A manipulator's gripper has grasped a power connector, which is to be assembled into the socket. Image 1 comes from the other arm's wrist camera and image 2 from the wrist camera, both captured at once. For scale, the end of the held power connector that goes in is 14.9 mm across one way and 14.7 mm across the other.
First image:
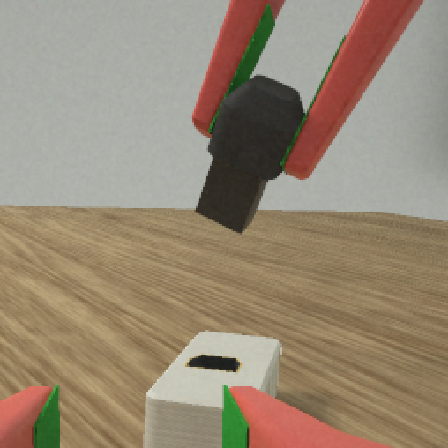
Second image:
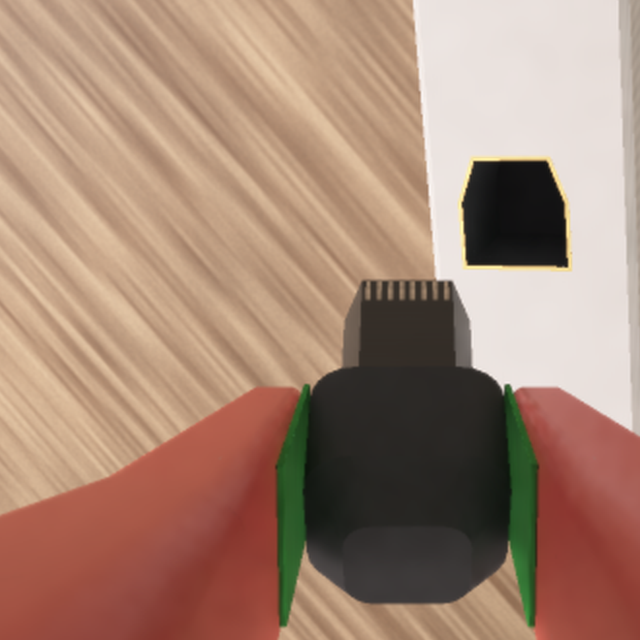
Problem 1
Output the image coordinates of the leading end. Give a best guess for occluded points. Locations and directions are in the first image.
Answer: (226, 214)
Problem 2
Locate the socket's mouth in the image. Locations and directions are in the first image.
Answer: (215, 362)
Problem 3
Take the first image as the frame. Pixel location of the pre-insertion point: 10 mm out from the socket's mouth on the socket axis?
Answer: (217, 331)
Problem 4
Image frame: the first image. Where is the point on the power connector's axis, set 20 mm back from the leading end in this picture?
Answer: (250, 150)
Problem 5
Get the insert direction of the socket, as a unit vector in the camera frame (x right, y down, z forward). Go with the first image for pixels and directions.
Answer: [-0.05, 0.95, 0.32]
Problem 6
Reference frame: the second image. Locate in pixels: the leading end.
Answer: (407, 330)
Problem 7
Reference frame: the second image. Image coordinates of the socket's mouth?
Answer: (513, 214)
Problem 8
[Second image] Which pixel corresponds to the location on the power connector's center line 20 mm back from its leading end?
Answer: (407, 445)
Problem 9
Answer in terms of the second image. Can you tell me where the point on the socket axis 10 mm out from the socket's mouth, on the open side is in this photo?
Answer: (493, 232)
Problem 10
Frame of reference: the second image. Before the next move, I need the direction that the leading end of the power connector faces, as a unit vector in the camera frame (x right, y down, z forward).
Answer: [0.00, -0.66, 0.75]
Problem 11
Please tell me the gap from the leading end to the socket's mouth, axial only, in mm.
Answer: 45.1
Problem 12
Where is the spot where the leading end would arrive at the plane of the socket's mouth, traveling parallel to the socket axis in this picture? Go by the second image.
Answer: (514, 227)
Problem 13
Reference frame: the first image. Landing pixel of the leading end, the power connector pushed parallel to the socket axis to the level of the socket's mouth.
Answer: (214, 364)
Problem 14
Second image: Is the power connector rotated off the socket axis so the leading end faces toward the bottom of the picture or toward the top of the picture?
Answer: Up
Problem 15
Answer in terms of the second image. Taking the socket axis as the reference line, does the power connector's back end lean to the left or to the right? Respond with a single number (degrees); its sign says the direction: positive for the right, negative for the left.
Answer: 19
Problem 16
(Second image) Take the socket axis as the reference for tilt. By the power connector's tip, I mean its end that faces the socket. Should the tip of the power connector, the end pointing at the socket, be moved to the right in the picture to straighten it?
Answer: Yes
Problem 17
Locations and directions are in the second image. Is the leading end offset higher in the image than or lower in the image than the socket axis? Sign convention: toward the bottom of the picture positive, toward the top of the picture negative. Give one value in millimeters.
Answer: 2.0
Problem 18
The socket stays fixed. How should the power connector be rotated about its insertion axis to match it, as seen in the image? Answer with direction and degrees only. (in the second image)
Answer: counterclockwise 8 degrees
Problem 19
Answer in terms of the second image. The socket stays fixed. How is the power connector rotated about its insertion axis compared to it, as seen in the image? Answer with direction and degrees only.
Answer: clockwise 8 degrees
